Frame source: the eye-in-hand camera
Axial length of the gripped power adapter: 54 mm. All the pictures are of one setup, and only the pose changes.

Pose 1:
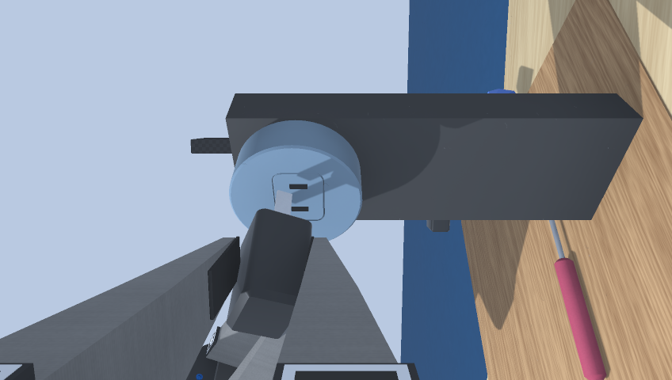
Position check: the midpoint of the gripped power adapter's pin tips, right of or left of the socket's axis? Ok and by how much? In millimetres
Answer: 8 mm left
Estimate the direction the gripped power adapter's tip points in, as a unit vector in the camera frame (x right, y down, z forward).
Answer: [0.00, -0.71, 0.71]
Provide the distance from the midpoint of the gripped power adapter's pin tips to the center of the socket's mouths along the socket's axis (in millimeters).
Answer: 4

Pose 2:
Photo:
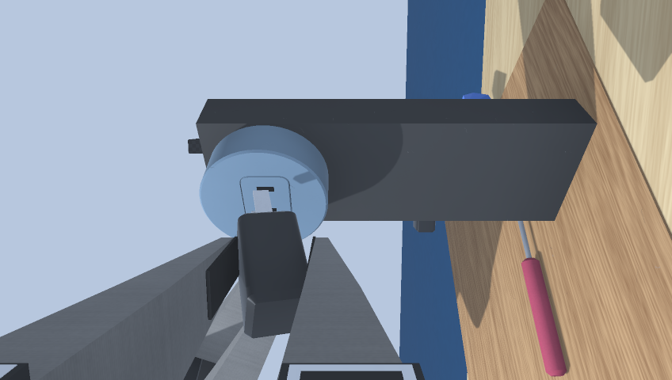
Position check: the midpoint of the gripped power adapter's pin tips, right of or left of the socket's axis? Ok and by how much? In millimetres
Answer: 3 mm left
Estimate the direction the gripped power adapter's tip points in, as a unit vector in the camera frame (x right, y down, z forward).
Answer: [-0.24, -0.72, 0.66]
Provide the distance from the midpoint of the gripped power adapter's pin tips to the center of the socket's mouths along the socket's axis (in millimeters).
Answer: 10

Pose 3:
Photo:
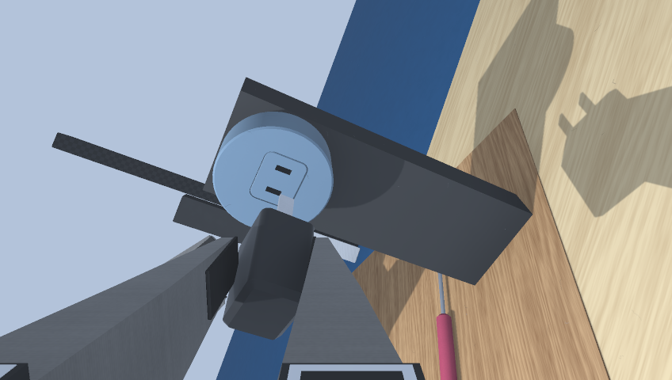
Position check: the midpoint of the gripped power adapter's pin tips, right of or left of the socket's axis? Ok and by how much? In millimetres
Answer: 2 mm right
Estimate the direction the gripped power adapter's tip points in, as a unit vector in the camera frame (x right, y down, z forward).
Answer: [0.00, -0.64, 0.77]
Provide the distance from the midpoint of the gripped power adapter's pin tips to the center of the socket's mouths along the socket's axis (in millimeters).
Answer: 26
